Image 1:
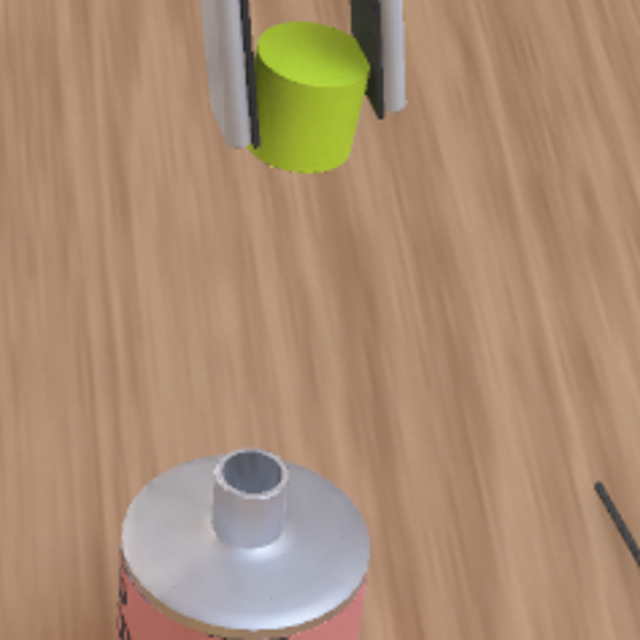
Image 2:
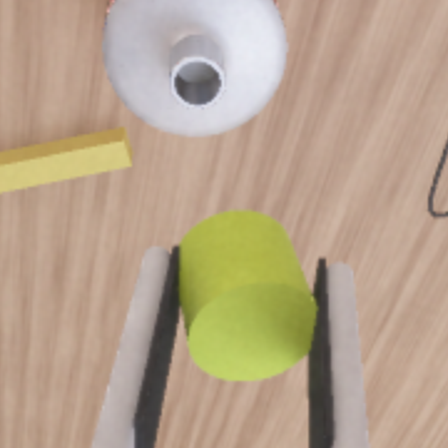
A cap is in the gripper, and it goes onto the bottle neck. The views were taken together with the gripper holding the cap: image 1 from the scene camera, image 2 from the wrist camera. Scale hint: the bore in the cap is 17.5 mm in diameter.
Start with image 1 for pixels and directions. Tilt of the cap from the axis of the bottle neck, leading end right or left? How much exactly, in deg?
left, 6°

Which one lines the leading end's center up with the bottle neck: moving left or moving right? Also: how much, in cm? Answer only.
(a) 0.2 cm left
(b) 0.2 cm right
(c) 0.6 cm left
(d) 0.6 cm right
a

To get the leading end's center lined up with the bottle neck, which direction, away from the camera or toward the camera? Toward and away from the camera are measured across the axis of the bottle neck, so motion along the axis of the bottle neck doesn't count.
toward
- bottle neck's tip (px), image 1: [252, 472]
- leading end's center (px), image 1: [295, 140]
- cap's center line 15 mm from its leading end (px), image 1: [309, 75]
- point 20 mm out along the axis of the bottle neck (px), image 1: [258, 402]
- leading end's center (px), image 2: [233, 259]
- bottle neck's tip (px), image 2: [197, 83]
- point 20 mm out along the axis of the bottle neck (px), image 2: [199, 117]
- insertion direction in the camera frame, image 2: [-0.08, -0.63, 0.77]
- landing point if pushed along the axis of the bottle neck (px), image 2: [212, 68]
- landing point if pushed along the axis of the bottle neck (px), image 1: [264, 456]
